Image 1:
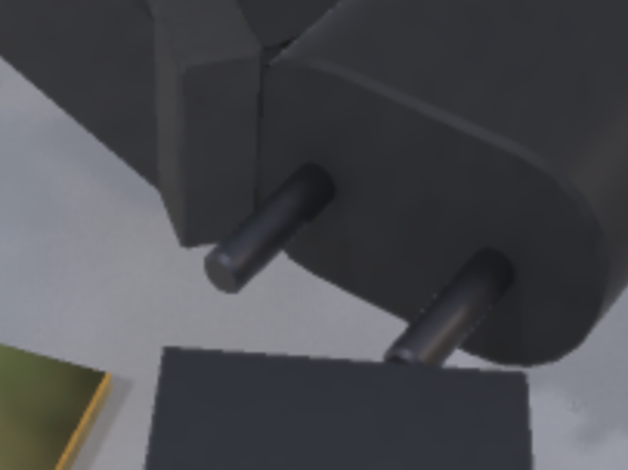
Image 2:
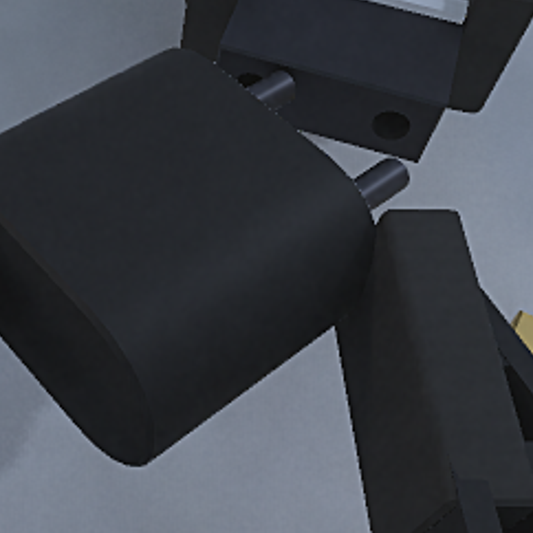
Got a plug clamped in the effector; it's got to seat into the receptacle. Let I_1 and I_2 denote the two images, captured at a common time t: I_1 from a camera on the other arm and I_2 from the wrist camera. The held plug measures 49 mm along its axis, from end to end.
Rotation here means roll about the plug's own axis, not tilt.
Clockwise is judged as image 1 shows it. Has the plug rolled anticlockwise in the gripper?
yes
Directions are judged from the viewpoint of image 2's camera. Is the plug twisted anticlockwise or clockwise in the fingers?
clockwise
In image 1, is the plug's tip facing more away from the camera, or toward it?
toward
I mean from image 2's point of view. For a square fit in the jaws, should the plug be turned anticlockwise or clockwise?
anticlockwise
